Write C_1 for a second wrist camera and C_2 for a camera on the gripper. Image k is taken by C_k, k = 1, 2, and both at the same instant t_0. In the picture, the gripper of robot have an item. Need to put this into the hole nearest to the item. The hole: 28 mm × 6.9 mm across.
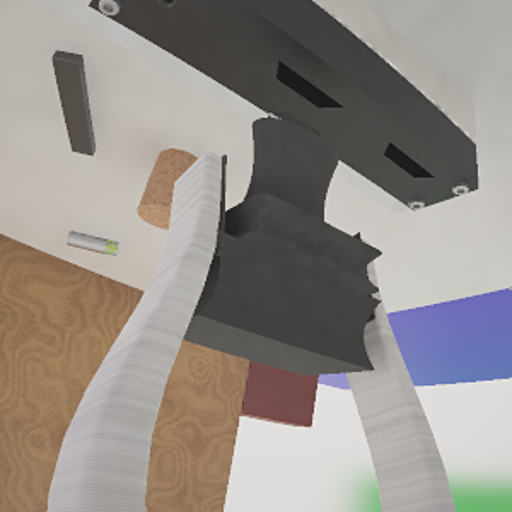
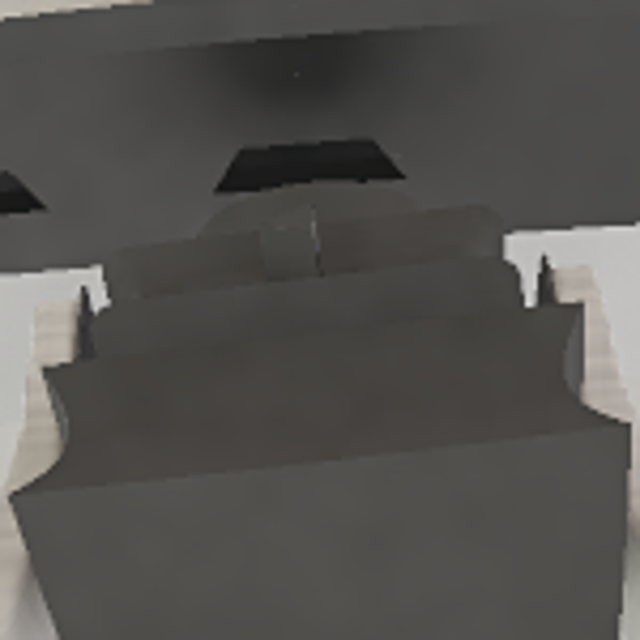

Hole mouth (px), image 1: (305, 89)
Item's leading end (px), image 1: (300, 123)
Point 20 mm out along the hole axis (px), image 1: (297, 139)
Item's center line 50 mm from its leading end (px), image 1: (274, 279)
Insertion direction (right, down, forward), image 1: [0.16, -0.88, 0.44]
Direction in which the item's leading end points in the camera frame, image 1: [0.16, -0.88, 0.44]
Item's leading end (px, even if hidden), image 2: (310, 211)
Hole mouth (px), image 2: (307, 165)
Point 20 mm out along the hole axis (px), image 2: (312, 232)
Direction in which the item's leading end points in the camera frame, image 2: [-0.02, -0.55, 0.84]
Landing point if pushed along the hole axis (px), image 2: (307, 165)
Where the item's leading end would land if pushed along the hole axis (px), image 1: (305, 89)
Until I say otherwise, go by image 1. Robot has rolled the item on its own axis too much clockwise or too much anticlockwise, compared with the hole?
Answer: anticlockwise
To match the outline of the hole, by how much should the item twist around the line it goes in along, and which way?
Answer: Clockwise, 3°.
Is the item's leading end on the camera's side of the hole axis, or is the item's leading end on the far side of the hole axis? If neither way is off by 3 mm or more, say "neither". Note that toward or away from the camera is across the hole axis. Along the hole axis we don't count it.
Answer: neither
